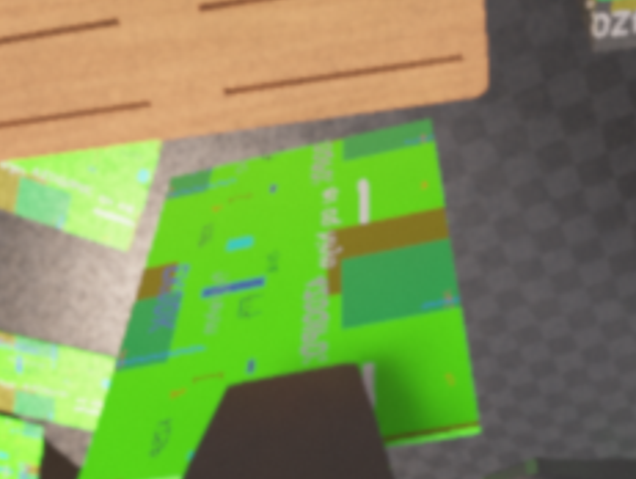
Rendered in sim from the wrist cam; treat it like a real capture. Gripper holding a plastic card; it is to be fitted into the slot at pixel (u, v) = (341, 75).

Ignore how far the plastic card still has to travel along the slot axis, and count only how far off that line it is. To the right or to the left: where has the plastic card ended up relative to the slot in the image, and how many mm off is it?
To the left, 7 mm
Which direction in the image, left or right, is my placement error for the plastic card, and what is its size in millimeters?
Left, 7 mm
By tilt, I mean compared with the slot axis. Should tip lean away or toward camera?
toward
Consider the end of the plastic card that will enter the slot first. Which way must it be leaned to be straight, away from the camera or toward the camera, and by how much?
Toward the camera, 7°
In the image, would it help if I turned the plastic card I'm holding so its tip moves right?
Yes
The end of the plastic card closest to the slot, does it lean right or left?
It leans left.
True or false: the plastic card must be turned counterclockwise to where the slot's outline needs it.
False
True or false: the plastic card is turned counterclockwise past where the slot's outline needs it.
True
